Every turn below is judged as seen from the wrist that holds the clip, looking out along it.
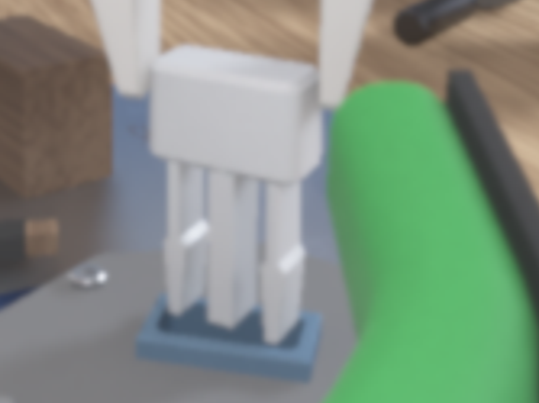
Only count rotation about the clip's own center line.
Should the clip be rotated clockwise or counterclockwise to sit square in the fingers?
counterclockwise
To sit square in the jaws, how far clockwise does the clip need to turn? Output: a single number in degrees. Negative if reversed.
-19
